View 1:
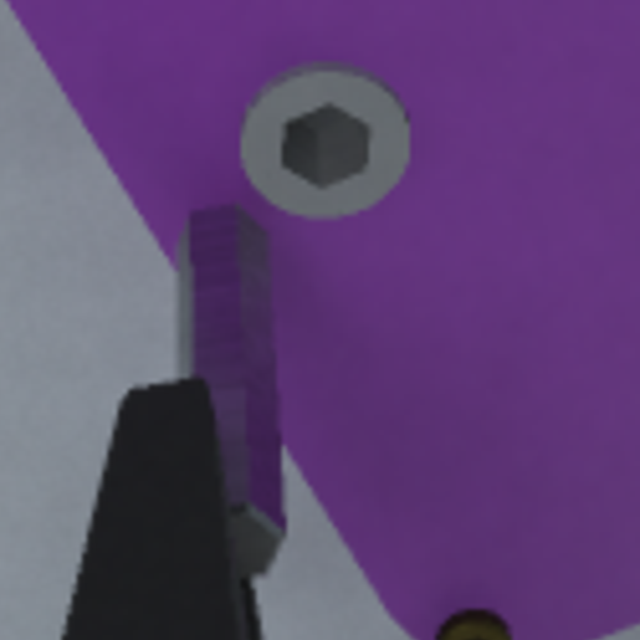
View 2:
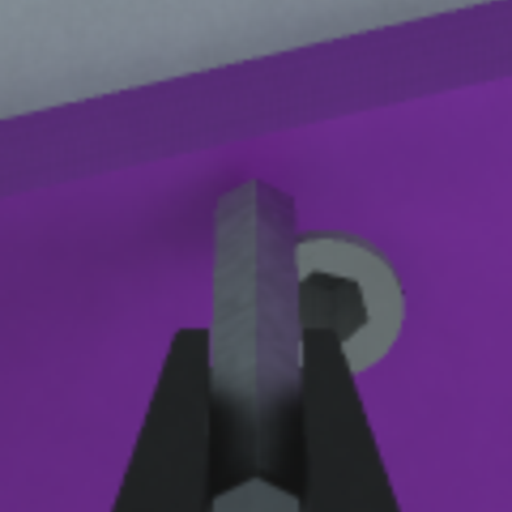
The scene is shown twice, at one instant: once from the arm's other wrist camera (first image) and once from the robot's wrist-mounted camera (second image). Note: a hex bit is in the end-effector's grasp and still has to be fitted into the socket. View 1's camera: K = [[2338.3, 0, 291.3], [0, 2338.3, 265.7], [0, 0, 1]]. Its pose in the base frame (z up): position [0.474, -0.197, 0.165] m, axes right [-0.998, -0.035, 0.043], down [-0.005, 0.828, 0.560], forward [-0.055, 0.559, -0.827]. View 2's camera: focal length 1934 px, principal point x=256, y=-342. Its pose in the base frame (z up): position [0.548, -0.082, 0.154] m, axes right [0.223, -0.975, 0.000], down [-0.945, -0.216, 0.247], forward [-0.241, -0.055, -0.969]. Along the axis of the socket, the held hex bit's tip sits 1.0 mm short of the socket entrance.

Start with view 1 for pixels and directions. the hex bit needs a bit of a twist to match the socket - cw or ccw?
ccw
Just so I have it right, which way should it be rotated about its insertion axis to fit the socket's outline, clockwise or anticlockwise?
Anticlockwise
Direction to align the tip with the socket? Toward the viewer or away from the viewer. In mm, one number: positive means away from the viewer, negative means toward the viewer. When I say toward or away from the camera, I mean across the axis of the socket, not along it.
-7
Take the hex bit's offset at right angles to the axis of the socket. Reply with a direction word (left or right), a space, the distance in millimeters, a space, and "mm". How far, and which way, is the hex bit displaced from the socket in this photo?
left 8 mm
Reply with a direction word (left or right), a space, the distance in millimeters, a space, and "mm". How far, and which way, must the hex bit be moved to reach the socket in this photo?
right 8 mm
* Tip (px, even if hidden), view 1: x=221, y=237
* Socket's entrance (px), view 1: x=325, y=146
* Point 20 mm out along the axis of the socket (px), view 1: x=342, y=300
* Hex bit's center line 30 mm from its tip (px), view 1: x=229, y=490
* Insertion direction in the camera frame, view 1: [-0.04, -0.56, 0.83]
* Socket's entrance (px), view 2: x=324, y=309
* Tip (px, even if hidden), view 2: x=256, y=215
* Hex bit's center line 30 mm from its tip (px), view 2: x=256, y=461
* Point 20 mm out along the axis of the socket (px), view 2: x=334, y=471
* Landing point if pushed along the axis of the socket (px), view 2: x=256, y=208
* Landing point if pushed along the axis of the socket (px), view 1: x=221, y=229
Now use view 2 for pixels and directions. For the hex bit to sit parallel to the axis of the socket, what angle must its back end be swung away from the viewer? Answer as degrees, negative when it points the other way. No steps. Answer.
0
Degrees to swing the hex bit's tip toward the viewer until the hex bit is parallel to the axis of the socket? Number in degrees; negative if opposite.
0
